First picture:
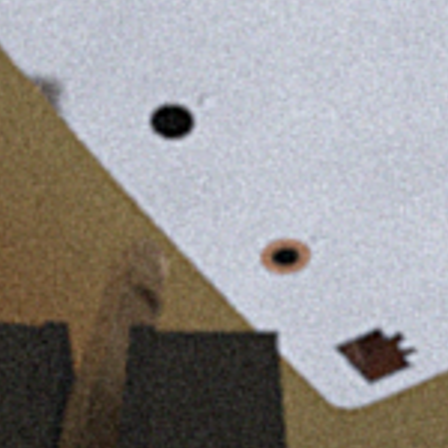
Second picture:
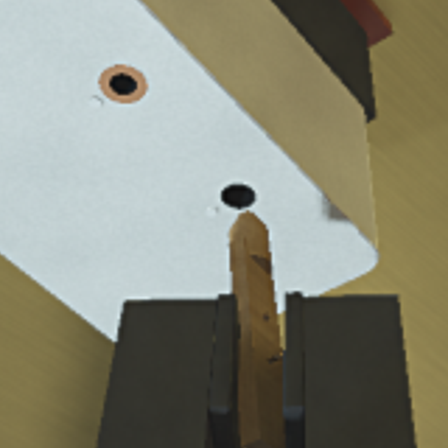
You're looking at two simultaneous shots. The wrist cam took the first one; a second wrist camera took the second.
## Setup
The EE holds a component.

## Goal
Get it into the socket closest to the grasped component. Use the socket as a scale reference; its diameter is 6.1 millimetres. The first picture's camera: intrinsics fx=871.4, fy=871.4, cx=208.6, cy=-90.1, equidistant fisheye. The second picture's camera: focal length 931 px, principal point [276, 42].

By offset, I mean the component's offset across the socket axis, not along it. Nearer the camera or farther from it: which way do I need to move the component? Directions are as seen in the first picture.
Nearer the camera.
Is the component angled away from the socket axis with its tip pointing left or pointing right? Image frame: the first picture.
right
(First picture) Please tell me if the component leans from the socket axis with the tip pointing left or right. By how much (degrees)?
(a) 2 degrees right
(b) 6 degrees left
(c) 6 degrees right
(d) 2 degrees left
c
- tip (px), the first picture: [148, 246]
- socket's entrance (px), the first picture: [172, 122]
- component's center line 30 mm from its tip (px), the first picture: [98, 437]
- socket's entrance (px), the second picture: [238, 196]
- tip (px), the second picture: [247, 217]
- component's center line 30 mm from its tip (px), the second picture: [263, 395]
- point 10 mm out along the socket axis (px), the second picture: [235, 240]
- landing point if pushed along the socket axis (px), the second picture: [250, 154]
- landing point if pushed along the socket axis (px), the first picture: [154, 177]
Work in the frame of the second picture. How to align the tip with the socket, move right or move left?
left
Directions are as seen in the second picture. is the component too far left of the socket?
no
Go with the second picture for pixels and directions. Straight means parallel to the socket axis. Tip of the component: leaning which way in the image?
Left
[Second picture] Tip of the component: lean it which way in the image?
Right
